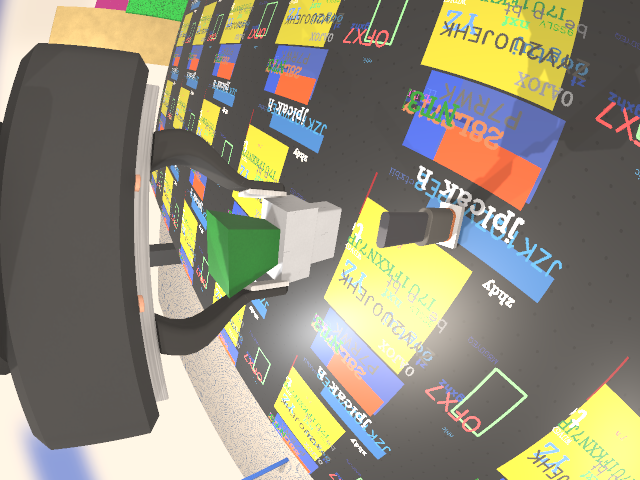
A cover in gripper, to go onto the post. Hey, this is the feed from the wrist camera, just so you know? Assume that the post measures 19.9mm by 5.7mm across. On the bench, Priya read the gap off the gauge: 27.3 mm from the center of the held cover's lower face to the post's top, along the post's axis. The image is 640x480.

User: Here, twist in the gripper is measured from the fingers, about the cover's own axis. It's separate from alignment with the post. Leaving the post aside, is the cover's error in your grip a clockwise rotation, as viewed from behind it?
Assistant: Yes
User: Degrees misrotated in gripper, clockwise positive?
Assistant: +24°
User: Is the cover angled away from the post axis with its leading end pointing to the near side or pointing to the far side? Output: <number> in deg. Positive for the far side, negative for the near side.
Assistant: -2
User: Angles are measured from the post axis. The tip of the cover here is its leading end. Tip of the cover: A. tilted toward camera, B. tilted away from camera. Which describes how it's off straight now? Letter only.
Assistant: A
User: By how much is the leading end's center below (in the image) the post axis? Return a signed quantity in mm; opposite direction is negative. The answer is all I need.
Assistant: -2.3
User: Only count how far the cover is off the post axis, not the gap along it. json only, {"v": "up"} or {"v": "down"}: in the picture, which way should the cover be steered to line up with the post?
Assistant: {"v": "down"}
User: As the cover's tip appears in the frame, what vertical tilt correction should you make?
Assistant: Tip tilted down
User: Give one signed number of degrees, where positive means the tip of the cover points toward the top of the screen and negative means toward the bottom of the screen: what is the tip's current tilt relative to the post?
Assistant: 6
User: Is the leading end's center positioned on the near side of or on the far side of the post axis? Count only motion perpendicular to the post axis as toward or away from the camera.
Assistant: Far side
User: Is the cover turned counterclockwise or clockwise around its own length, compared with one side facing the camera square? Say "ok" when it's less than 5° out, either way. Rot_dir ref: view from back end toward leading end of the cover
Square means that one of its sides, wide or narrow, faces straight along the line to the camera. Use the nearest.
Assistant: Clockwise
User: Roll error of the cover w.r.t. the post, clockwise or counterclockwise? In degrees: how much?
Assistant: Clockwise, 7°
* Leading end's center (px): (329, 229)
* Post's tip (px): (382, 230)
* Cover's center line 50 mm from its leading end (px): (236, 249)
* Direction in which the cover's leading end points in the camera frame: [0.75, -0.18, 0.63]
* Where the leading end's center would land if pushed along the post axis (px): (364, 227)
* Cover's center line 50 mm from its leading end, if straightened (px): (236, 235)
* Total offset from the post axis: 12.4 mm
